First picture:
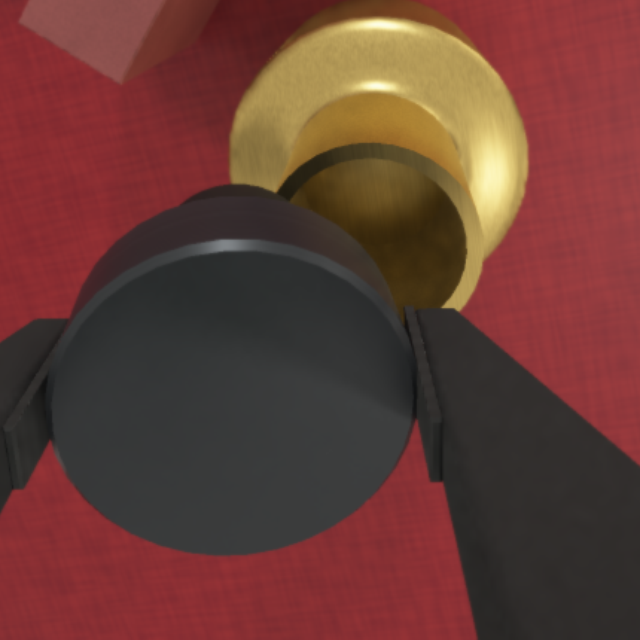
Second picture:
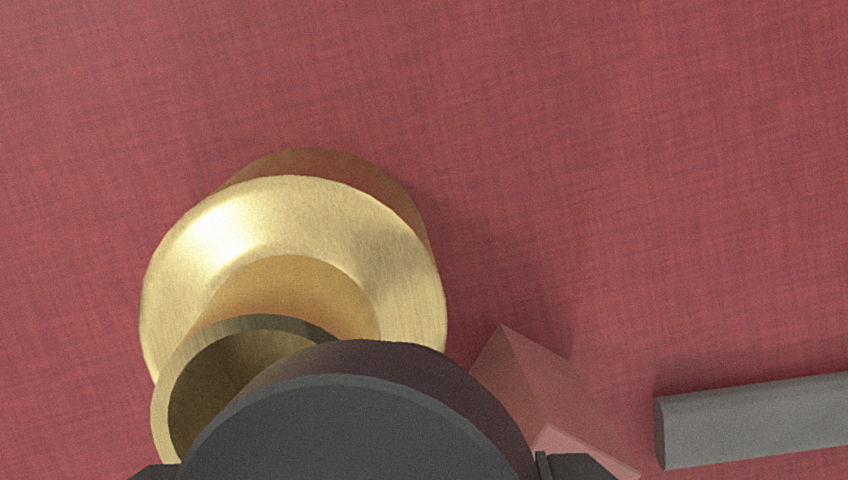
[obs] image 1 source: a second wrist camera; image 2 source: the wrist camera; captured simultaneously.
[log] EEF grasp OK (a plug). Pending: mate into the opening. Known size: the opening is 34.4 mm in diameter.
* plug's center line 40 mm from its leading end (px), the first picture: (236, 409)
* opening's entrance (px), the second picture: (265, 420)
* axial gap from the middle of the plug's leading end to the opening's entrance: 4.3 mm
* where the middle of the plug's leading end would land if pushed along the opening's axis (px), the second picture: (402, 410)
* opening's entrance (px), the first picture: (371, 248)
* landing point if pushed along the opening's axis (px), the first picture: (240, 248)
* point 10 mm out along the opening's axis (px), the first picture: (370, 273)
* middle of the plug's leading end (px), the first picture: (235, 258)

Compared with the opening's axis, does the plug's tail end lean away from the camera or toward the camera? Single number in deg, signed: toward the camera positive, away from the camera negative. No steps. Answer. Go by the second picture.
1

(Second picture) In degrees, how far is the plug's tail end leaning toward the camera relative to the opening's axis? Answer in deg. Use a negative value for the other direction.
1

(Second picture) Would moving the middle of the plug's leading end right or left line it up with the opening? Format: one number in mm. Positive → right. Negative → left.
-23.8

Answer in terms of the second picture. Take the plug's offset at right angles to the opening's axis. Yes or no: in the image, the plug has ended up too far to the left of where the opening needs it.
No
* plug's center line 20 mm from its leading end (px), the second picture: (380, 478)

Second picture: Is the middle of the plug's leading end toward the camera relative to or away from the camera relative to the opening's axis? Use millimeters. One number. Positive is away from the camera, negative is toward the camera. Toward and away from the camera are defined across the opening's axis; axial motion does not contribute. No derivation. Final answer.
-4.6

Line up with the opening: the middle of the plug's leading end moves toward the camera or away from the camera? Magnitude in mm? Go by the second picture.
away, 4.6 mm
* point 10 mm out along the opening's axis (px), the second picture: (257, 448)

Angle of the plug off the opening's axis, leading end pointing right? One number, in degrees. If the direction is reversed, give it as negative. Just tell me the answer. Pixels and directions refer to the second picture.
12

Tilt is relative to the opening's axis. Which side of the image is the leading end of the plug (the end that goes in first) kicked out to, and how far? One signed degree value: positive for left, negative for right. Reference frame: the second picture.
-12°
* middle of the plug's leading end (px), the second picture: (402, 421)

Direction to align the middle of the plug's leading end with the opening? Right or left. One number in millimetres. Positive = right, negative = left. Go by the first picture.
23.3
